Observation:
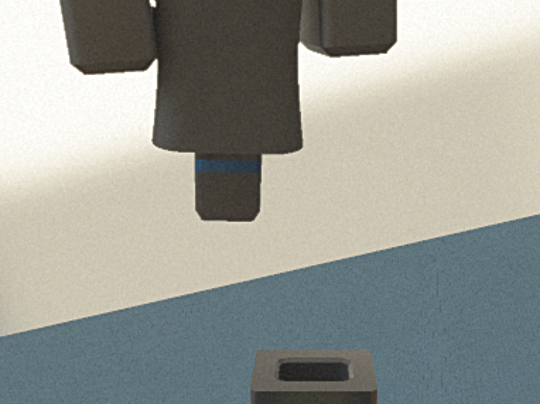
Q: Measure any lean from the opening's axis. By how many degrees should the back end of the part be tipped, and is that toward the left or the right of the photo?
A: 3.0°, toward the left.
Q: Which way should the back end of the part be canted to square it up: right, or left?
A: It should be canted left.
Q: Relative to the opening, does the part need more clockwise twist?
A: Yes.
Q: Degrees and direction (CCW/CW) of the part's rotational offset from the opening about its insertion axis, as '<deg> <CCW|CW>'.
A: 7.1 CCW
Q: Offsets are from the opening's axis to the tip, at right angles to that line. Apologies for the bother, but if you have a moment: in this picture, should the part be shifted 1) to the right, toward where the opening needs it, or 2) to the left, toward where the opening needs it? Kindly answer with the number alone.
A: 1
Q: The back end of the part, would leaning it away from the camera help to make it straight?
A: Yes
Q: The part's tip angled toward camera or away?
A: away
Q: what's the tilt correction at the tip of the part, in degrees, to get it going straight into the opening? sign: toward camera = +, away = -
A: +11.4°
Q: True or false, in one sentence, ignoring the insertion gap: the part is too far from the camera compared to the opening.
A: True, it is too far from the camera.
